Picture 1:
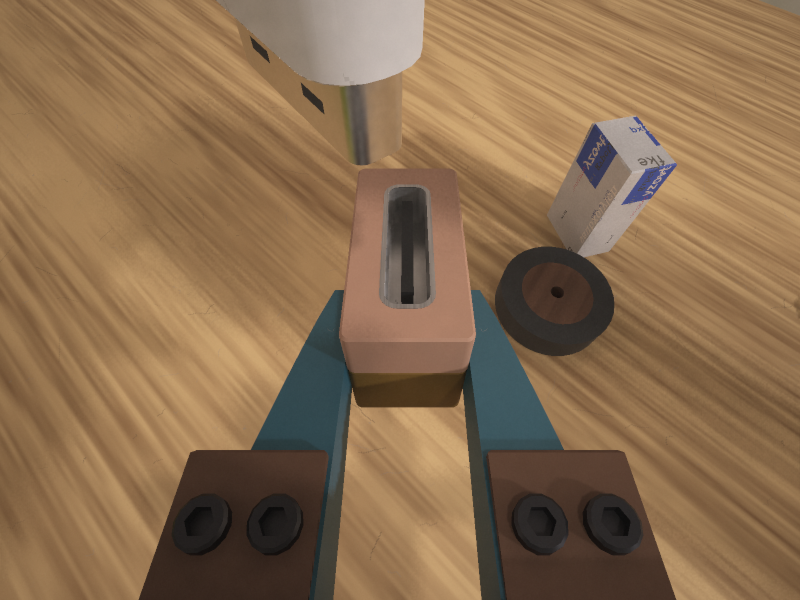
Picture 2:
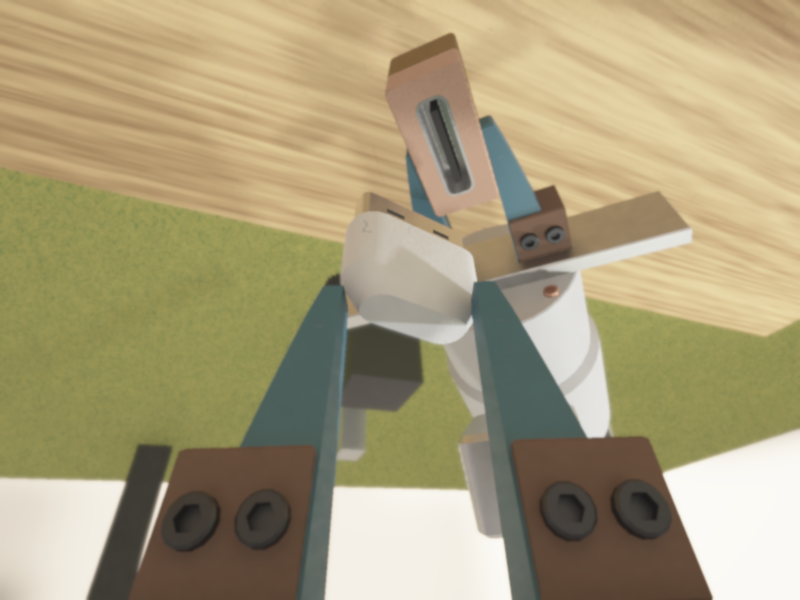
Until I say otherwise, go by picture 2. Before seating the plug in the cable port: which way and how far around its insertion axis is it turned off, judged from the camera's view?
counterclockwise 37°
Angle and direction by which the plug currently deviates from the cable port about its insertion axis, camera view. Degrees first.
37° counterclockwise
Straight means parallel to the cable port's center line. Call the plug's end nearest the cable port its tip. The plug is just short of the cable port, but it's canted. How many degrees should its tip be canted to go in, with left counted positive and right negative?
-2°
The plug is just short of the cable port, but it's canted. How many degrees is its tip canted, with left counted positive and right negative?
+2°
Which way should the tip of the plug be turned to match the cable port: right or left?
Right
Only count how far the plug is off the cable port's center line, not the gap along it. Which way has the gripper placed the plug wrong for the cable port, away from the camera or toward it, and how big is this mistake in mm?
Away from the camera, 4.9 mm.
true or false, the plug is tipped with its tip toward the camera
true
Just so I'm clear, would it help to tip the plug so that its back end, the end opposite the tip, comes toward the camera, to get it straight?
Yes
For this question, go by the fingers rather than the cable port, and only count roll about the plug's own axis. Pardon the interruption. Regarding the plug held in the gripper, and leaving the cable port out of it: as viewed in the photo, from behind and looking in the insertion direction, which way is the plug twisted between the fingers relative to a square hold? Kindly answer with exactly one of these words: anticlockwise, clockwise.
clockwise
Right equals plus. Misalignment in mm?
-9.3 mm
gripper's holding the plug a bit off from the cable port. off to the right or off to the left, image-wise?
to the left
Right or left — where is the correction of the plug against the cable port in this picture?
Right
